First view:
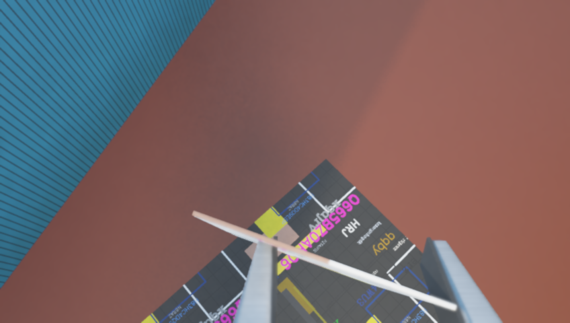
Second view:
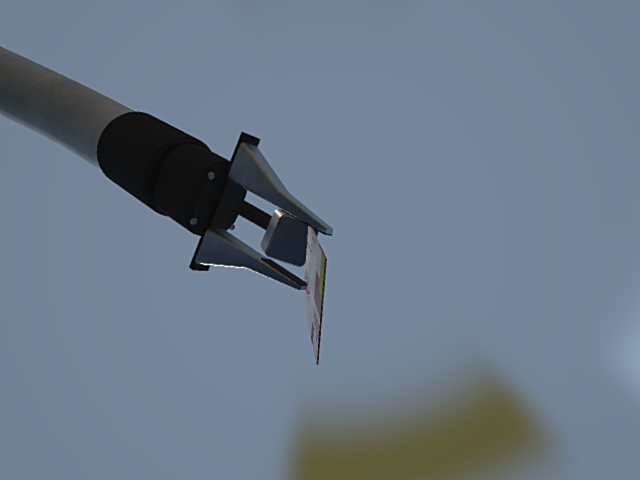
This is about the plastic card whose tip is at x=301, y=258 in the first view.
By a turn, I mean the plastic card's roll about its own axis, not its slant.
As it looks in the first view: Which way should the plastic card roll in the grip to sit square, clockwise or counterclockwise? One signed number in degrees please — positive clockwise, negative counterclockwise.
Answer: -19
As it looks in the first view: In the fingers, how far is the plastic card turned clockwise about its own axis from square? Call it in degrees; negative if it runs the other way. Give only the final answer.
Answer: 19
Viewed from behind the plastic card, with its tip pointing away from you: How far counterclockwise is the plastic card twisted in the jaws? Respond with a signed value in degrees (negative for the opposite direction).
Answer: -19
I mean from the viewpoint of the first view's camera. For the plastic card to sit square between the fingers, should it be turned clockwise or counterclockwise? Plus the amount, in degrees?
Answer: counterclockwise, 19 degrees
